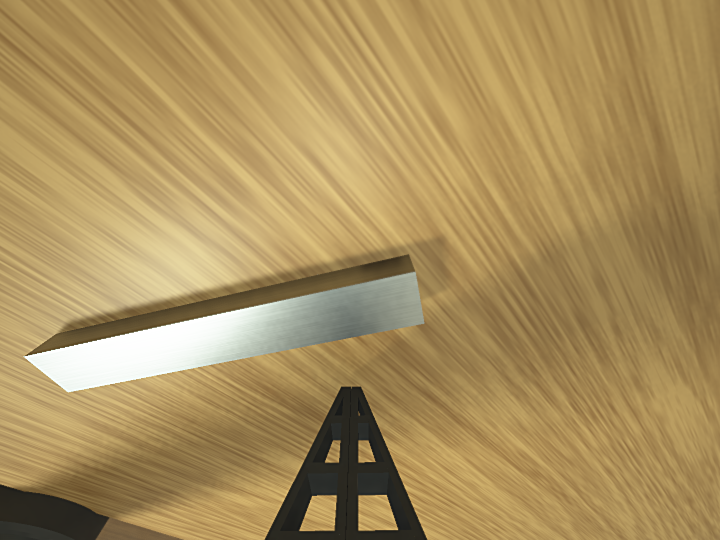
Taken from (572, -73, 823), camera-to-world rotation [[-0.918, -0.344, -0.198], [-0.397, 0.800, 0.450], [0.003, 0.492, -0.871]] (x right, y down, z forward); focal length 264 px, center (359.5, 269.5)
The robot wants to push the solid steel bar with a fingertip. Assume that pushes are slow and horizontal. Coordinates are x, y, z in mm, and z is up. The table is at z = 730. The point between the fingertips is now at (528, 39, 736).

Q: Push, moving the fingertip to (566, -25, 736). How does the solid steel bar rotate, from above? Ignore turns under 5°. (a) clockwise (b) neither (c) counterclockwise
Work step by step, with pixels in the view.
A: The push goes from (351, 392) to (324, 266).
In the view, it goes mostly up.
The center of mass is at (223, 329).
The push's line passes right of the center of mass.
Pushing up, right of the center of mass, turns it counterclockwise.
Answer: c

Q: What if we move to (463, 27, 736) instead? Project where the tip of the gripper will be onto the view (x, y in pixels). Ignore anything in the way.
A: (472, 409)
